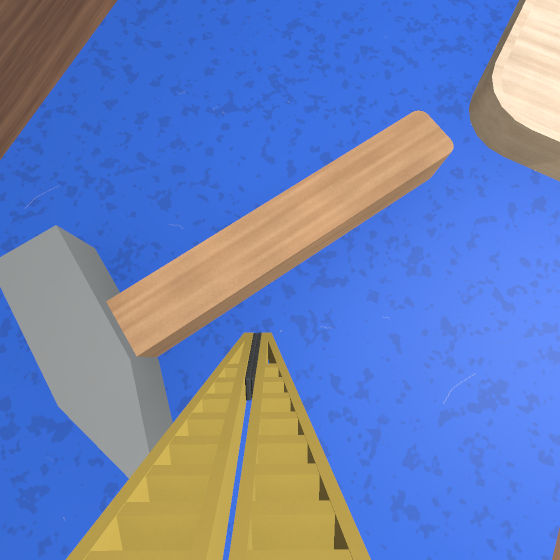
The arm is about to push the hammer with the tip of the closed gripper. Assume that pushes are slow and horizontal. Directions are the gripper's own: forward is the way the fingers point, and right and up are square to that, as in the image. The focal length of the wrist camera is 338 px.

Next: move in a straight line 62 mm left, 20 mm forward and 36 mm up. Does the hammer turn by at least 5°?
Yes
